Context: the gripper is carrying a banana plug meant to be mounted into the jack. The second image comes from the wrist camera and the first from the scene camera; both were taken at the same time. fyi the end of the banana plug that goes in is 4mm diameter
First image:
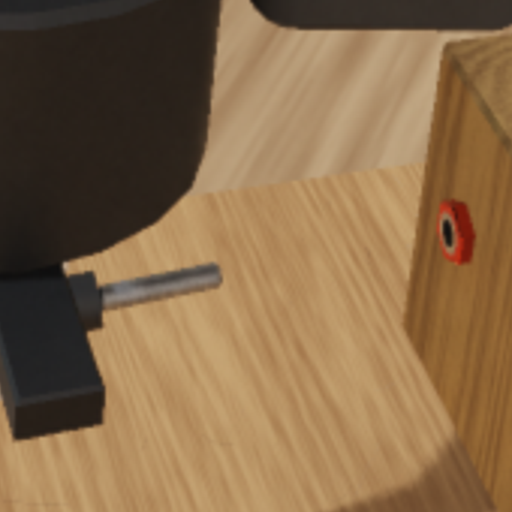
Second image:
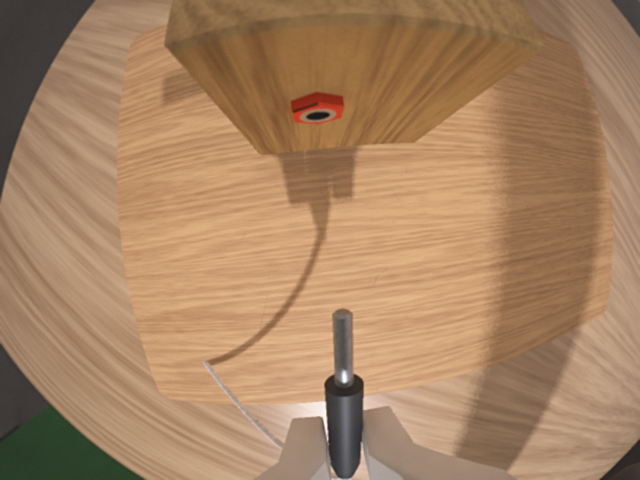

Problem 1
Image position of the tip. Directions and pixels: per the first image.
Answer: (220, 274)

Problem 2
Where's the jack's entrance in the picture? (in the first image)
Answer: (448, 233)

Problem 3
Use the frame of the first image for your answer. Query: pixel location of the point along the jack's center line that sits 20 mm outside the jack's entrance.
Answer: (328, 253)

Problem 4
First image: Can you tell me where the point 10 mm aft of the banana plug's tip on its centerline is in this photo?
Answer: (153, 288)

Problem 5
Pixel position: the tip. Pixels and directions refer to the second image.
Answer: (342, 311)

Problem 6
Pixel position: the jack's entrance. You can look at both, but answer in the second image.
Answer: (318, 115)

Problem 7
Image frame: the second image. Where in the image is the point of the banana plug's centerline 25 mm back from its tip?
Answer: (344, 405)

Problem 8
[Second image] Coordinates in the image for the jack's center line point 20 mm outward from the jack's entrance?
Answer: (329, 221)

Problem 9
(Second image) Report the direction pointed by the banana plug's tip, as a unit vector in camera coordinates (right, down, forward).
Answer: [-0.05, -0.98, -0.17]

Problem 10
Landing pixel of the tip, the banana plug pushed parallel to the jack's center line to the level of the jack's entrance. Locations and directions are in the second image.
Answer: (321, 115)

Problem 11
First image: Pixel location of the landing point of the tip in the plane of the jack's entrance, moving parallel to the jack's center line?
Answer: (449, 235)

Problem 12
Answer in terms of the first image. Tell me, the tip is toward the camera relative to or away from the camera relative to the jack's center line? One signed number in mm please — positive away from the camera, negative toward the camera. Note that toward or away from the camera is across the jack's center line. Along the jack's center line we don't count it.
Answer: 0

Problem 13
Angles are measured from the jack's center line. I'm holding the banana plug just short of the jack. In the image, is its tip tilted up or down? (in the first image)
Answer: Up

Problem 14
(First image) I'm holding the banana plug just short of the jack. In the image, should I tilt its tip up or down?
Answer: Down

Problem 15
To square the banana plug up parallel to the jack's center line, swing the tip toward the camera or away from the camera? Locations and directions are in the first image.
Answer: Away

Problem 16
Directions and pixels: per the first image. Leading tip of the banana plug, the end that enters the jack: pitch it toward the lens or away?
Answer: Away
